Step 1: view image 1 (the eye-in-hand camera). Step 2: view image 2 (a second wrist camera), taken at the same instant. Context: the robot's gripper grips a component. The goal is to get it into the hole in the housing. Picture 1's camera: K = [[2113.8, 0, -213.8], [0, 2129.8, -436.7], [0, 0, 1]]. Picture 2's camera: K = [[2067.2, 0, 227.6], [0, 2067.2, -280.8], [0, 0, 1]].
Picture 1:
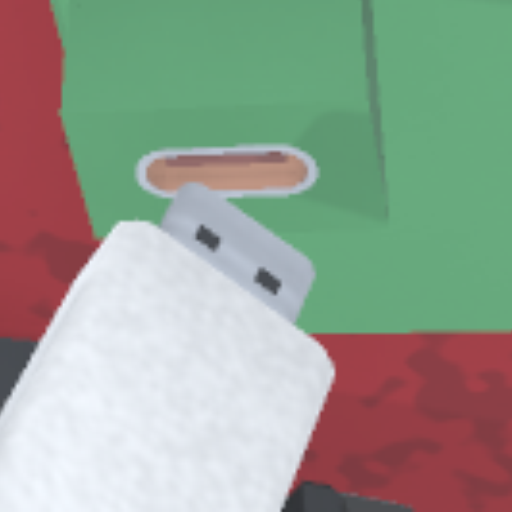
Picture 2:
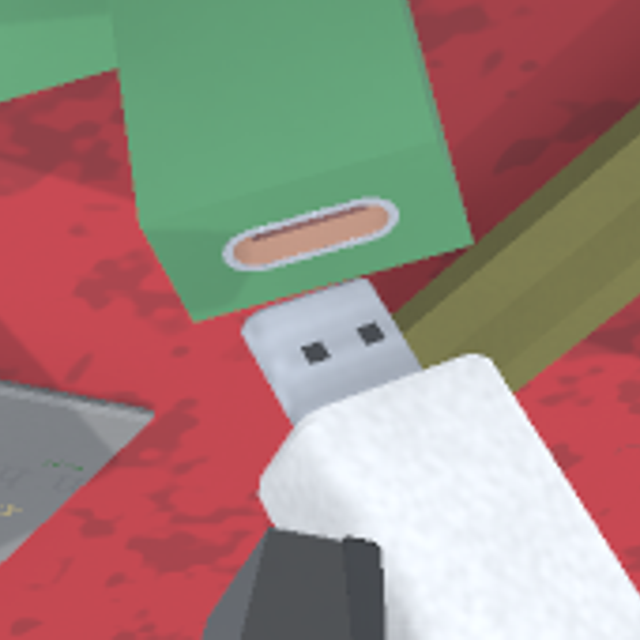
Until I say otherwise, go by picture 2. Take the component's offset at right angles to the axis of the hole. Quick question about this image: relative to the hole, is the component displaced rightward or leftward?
It's displaced leftward.

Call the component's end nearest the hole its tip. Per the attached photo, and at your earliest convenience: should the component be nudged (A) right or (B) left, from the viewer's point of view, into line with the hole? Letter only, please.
A

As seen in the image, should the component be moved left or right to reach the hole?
Right

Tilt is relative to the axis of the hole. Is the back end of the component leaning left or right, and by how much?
Right, 19°

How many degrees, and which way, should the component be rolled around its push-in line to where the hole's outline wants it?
34° counterclockwise.

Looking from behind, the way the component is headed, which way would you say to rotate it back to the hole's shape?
Counterclockwise.

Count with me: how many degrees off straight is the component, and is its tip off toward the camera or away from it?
10 degrees, toward the camera.

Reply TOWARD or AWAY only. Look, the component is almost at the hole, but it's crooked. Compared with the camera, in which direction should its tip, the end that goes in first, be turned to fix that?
AWAY
